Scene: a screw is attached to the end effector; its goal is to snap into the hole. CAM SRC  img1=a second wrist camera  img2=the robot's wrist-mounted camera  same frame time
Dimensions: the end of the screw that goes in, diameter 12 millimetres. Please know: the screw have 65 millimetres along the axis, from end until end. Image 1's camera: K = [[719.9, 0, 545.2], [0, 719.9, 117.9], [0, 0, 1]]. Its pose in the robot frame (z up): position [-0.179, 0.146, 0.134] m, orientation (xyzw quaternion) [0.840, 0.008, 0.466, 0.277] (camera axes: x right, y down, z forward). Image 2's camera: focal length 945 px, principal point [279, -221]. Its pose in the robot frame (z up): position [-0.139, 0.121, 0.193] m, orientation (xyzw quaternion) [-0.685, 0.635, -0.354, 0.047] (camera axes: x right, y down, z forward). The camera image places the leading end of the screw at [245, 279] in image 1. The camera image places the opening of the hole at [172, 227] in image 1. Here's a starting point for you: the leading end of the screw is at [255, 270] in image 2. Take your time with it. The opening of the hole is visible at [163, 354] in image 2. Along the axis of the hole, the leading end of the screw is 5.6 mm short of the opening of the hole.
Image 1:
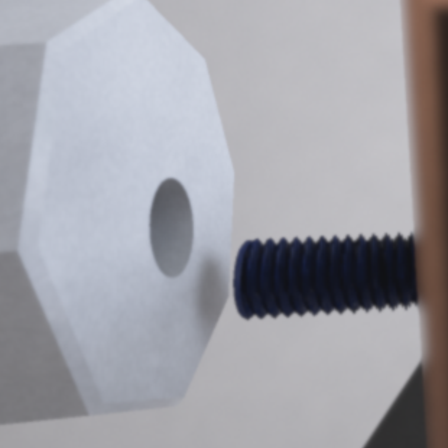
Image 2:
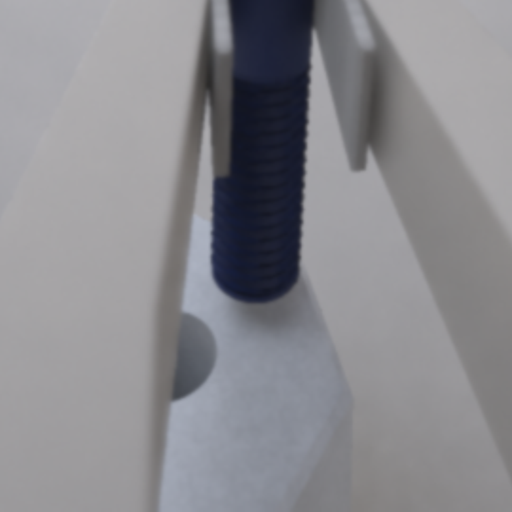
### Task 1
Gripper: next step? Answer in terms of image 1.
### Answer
Swing the screw's tail end 2° toward the top of the picture, pivoting on its tip. Shift the screw 8.1 mm toward the top of the picture and 11.0 mm nearer to the camera. Then guide it straight in.
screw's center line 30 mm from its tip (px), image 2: [263, 70]
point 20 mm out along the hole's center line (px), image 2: [156, 223]
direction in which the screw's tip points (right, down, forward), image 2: [-0.04, 0.96, 0.28]
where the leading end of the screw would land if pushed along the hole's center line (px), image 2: [255, 304]
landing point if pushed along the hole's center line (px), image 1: [206, 282]
